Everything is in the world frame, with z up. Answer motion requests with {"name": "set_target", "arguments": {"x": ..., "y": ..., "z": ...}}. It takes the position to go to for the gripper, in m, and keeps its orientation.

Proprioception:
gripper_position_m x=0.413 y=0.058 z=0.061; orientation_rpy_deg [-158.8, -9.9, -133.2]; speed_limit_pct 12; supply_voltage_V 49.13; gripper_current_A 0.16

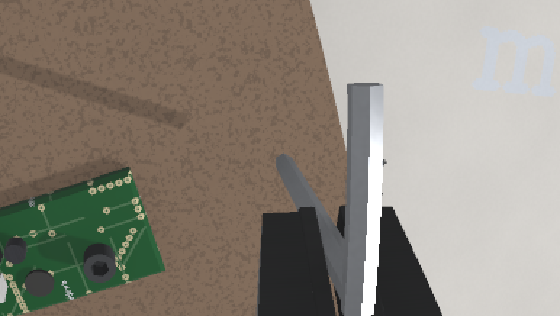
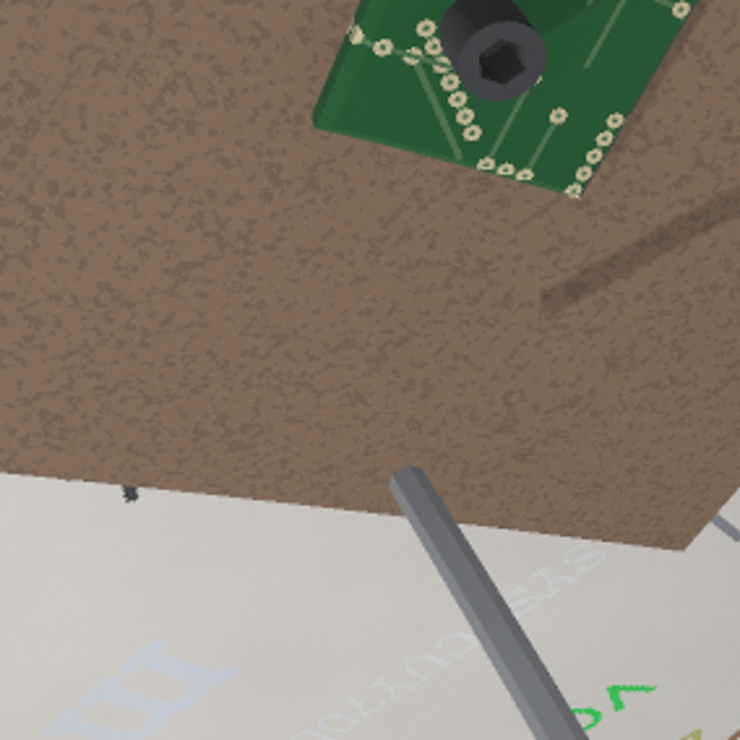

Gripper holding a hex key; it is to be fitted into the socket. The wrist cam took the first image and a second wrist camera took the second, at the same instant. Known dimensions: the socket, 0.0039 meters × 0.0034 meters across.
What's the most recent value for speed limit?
12%
